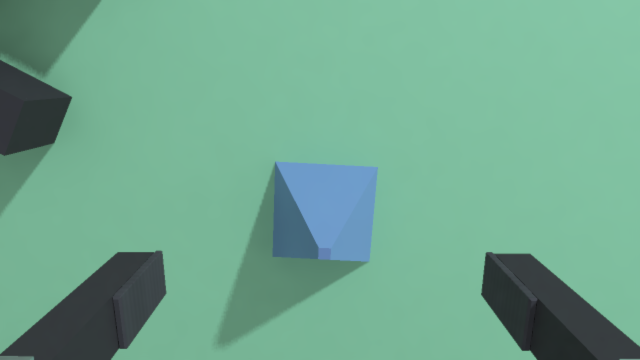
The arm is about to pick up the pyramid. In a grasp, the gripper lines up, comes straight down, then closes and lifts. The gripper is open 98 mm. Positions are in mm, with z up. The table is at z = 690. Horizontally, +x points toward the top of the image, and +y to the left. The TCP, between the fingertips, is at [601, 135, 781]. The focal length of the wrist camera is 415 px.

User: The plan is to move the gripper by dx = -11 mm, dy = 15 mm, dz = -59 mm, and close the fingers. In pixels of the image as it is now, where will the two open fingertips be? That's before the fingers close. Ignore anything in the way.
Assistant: [181, 234] and [397, 235]

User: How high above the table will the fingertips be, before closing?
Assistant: 32 mm

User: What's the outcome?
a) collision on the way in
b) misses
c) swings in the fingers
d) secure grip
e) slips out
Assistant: d

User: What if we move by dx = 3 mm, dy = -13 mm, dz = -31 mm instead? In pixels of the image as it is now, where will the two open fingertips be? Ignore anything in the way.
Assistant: [228, 227] and [486, 228]

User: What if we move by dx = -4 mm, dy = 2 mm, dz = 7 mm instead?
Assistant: [152, 296] and [485, 298]
